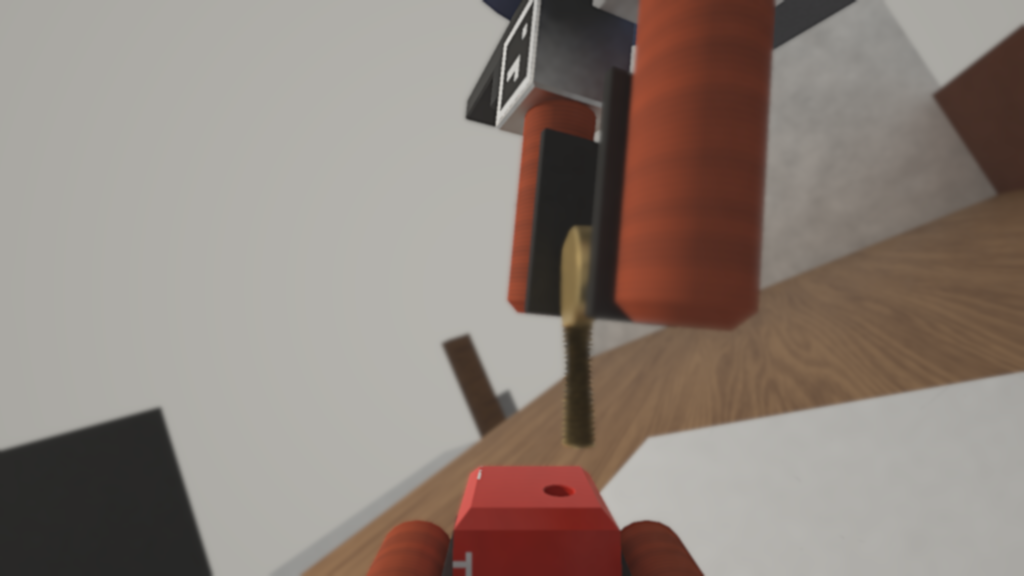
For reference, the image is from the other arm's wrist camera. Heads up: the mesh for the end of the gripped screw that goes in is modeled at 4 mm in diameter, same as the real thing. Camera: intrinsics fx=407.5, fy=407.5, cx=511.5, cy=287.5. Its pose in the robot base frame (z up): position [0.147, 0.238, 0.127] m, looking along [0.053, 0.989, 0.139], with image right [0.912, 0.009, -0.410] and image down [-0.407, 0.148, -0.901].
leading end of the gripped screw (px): (578, 445)
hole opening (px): (558, 490)
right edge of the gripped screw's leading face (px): (596, 446)
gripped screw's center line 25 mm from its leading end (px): (576, 239)
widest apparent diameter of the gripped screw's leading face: 35 px
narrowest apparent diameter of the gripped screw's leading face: 6 px
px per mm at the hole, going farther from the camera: 2.5
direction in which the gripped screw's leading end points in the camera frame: [-0.02, 0.98, -0.19]
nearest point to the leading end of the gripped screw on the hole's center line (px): (558, 418)
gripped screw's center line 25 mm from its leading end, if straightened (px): (575, 234)
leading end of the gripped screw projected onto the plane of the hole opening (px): (580, 541)
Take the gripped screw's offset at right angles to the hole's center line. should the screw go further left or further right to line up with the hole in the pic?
further left
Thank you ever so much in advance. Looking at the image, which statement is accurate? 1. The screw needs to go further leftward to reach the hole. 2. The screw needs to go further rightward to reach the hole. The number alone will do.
1
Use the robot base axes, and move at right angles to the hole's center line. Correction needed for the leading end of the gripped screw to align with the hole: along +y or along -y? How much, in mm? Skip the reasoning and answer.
+y, 15.2 mm
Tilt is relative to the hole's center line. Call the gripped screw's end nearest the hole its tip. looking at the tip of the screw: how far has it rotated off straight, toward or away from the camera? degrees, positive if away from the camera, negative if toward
-4°
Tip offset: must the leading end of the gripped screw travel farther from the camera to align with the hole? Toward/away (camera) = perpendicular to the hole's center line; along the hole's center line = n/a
yes
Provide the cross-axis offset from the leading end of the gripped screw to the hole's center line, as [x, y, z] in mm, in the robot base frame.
[-0.5, 15.2, 0.9]
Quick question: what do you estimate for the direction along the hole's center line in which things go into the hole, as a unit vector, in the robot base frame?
[-0.41, 0.04, -0.91]
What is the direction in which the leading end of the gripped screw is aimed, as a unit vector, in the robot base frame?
[-0.43, -0.04, -0.90]
